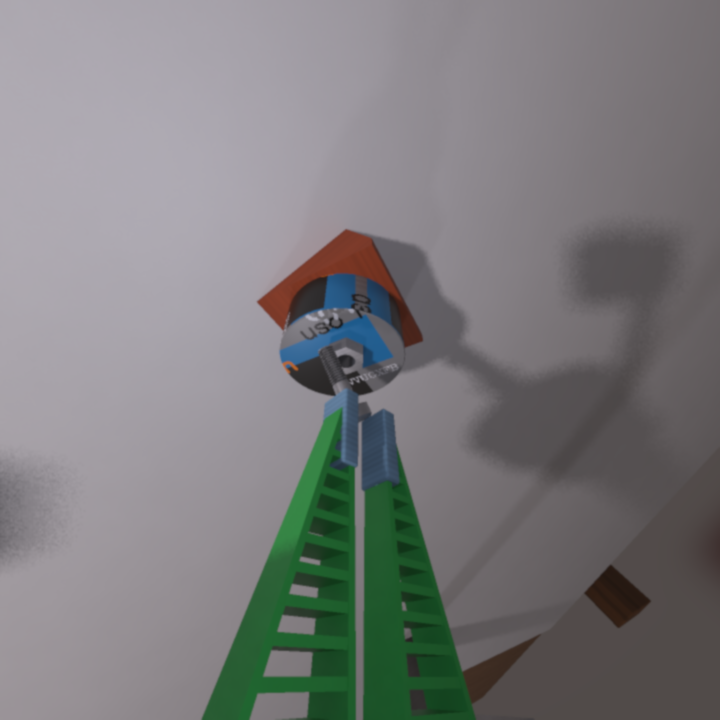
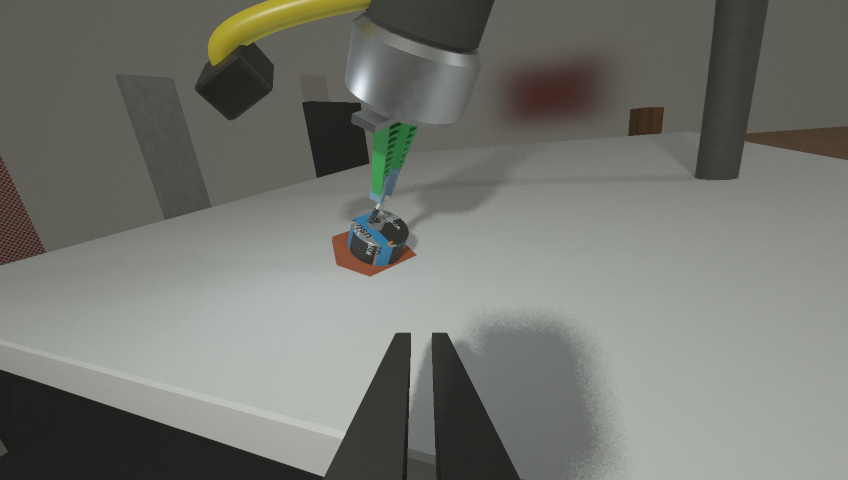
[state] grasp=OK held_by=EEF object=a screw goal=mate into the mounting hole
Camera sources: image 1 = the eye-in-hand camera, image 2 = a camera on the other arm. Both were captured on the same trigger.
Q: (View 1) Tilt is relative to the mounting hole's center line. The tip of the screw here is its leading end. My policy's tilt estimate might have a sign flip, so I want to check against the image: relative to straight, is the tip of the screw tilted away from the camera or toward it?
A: The tip is tilted toward the camera.
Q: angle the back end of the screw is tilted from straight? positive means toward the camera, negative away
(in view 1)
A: -23.7°
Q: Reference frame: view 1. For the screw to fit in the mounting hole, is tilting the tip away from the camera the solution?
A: Yes
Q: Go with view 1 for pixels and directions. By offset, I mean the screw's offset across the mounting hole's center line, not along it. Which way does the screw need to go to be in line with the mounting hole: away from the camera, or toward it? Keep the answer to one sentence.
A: It needs to go away from the camera.
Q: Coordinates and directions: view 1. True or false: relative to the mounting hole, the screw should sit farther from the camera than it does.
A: True
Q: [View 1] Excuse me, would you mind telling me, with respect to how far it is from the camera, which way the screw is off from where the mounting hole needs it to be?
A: Too near the camera
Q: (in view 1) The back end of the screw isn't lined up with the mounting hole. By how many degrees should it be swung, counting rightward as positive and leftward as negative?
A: -26.6°
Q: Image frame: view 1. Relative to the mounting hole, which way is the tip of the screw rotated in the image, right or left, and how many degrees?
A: Left, 26.6 degrees
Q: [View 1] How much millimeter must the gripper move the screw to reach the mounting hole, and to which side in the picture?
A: 8 mm to the right
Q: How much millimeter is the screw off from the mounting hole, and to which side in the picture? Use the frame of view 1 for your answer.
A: 8 mm to the left
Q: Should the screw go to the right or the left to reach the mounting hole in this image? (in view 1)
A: The right
